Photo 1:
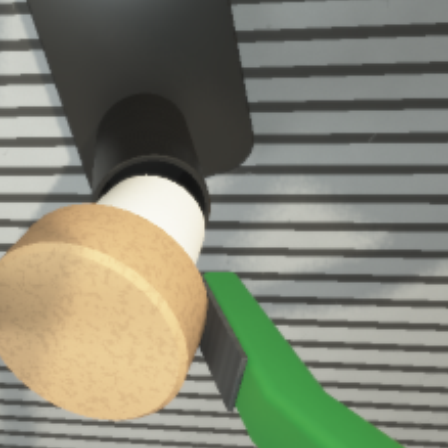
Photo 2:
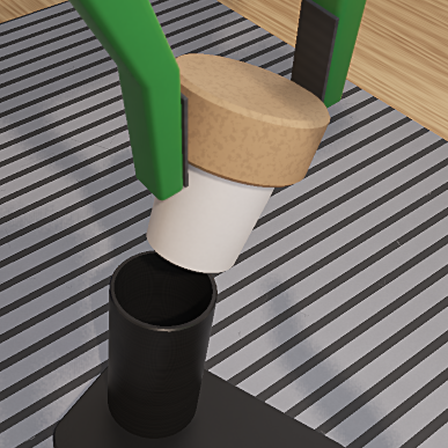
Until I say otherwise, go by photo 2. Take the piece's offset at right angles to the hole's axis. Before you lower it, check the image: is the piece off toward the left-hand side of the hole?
No
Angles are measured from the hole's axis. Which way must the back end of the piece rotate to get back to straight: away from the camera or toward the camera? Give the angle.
Toward the camera, 16°
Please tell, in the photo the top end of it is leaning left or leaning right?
right
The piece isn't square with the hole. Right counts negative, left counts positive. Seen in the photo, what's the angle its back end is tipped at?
-12°
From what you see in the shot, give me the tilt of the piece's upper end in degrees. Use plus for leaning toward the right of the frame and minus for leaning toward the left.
12°
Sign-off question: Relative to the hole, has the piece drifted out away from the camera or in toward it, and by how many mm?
In toward the camera, 3.9 mm
